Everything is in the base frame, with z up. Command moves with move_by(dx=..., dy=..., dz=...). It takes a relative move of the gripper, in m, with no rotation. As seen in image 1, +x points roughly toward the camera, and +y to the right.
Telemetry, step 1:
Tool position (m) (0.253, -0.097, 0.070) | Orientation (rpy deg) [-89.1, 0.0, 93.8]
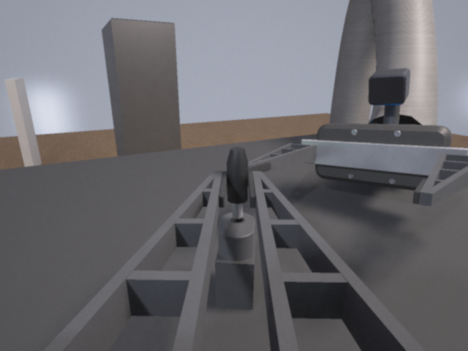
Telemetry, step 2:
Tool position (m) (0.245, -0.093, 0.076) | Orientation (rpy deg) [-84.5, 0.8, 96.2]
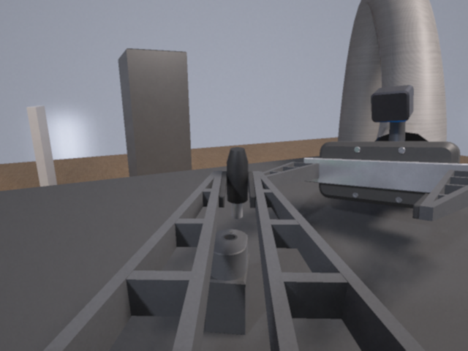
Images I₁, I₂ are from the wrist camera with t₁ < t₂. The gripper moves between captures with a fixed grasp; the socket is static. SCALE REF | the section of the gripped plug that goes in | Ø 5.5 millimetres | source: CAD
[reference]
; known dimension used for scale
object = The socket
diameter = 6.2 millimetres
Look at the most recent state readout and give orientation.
[-84.5, 0.8, 96.2]

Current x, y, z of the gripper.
(0.245, -0.093, 0.076)

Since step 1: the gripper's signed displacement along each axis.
(-0.008, 0.004, 0.006)

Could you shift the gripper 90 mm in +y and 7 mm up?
move_by(dx=0.000, dy=0.090, dz=0.007)
